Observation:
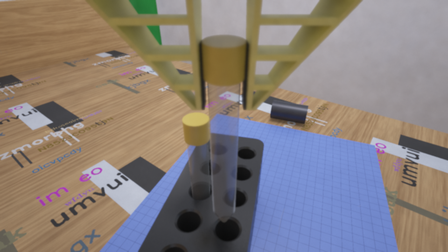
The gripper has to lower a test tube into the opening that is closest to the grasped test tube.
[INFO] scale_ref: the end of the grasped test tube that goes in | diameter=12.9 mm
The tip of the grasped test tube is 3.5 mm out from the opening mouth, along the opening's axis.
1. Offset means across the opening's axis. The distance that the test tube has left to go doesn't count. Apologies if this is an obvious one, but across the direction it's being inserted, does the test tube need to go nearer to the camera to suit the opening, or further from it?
nearer
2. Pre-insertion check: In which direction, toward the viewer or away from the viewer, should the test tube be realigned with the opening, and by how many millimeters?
Toward the viewer, 3 mm
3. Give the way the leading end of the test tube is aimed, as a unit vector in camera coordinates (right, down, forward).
[0.00, 0.81, 0.58]
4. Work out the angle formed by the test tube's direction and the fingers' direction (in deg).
8
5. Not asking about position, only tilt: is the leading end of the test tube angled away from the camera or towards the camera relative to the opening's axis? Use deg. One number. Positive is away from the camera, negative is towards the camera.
3
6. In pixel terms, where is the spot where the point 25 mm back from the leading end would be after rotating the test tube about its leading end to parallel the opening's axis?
[224, 191]
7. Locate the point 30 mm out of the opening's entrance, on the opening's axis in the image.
[227, 194]
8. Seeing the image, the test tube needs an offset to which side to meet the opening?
The right
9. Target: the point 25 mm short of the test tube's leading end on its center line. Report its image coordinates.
[224, 193]
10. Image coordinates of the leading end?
[224, 219]
